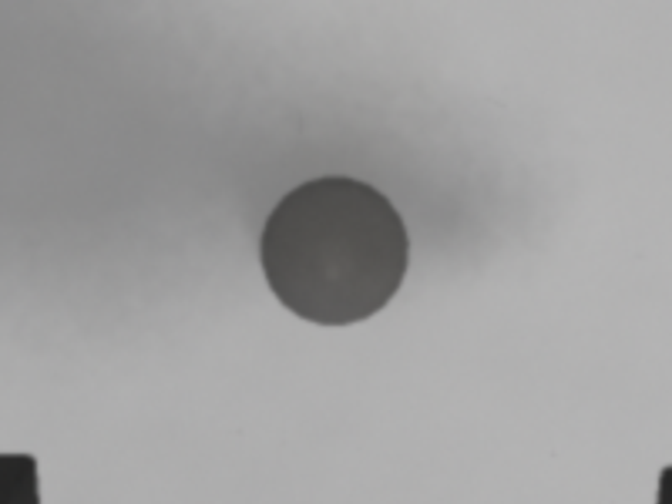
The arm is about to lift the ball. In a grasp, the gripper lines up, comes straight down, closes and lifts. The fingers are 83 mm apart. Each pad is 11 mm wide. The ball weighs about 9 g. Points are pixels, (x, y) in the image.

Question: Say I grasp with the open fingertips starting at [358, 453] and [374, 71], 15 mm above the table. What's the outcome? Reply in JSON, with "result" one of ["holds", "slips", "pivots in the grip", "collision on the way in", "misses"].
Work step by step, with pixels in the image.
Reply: Way in: clear.
The fingers overlap it by 16 mm from their tips.
Width at the pads: 29 mm
Once gripped, the pads press on it head-on.
Weight: about 9 g
Center of mass: [334, 251], 7 mm horizontally from the middle of where it's gripped
The pads can hold that.
Answer: {"result": "holds"}
